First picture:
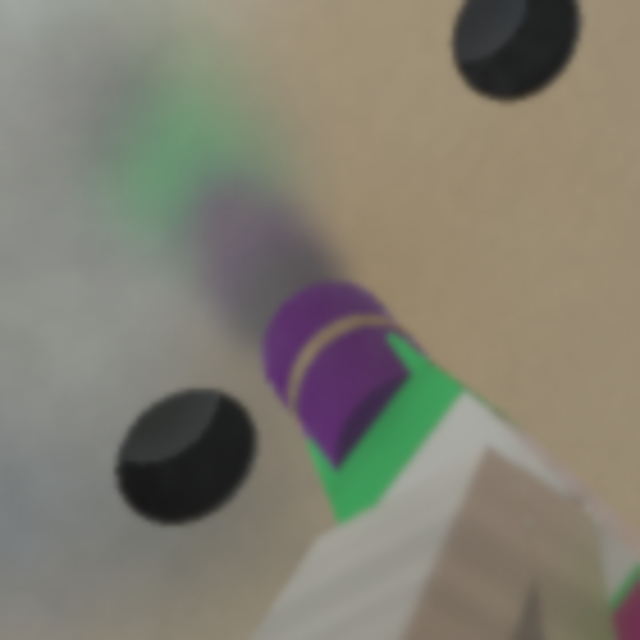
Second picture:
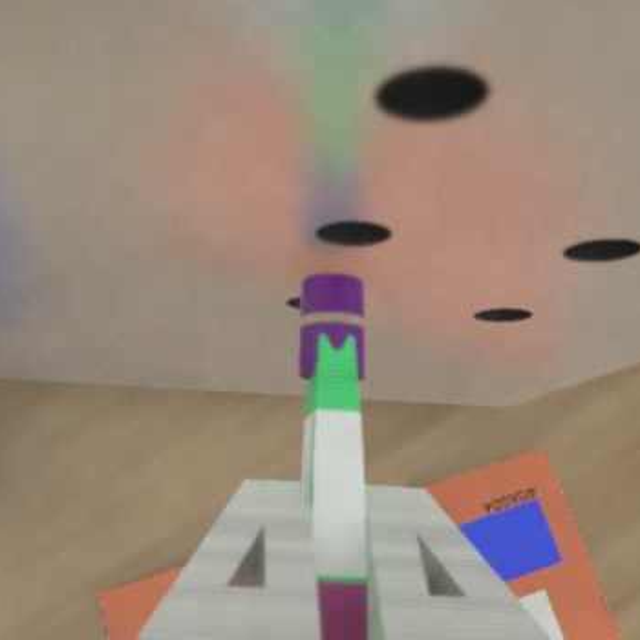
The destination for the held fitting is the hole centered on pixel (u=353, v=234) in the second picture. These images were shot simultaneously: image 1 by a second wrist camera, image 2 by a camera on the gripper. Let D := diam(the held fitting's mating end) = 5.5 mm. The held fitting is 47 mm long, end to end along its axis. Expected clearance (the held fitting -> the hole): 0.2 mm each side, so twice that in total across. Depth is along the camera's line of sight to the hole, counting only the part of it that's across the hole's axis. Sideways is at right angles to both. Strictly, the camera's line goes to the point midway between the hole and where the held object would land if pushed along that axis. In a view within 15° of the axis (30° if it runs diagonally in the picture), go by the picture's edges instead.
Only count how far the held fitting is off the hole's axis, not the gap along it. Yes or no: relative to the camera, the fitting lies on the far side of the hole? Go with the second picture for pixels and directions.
Yes
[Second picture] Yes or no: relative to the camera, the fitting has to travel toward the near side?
Yes
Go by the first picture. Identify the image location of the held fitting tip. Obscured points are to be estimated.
[323, 340]
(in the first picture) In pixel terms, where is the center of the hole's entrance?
[187, 457]
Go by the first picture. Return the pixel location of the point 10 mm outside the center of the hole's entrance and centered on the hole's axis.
[269, 597]
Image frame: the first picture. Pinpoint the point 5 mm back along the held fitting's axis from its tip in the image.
[370, 400]
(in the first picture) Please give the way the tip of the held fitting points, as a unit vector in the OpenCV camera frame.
[-0.38, -0.21, 0.90]
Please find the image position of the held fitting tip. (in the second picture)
[332, 281]
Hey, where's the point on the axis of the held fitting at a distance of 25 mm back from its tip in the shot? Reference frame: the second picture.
[330, 599]
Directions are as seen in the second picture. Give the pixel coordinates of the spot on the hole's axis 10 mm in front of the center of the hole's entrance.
[354, 359]
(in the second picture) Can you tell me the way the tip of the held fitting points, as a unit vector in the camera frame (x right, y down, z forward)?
[0.05, -0.92, 0.38]
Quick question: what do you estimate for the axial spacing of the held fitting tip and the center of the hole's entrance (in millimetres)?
1.9 mm
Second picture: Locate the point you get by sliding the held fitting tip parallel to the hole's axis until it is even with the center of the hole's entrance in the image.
[332, 261]
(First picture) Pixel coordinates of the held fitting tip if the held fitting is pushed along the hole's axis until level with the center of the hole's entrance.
[307, 320]
